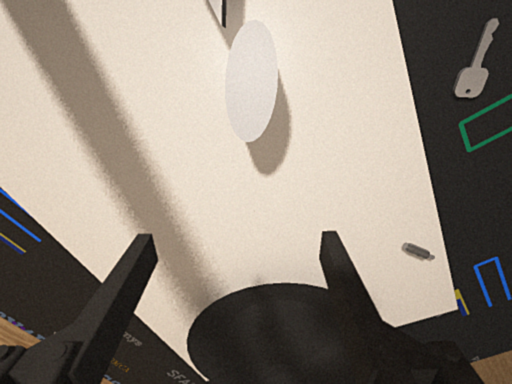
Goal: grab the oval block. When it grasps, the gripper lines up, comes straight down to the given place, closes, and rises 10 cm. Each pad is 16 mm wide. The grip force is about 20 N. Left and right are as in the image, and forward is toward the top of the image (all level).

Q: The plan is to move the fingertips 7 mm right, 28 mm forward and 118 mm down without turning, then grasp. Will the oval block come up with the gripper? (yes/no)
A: yes
